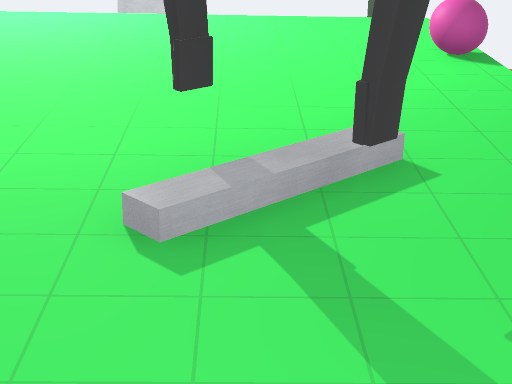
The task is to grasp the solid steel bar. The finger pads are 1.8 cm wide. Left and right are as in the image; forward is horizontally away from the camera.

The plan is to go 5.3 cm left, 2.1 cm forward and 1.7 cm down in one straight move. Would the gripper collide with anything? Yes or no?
No
